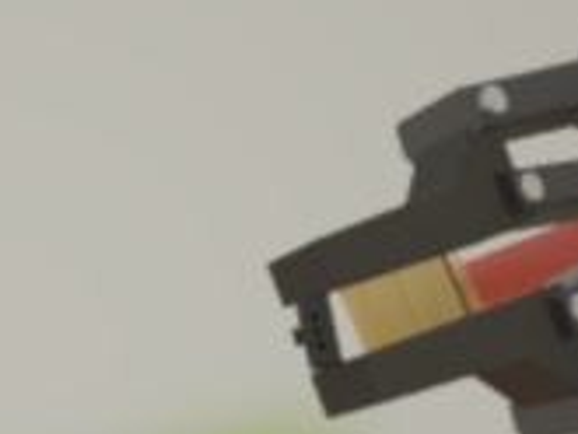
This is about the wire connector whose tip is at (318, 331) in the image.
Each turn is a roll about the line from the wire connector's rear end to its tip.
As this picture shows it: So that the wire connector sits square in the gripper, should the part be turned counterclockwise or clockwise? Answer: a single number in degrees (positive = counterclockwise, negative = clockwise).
9
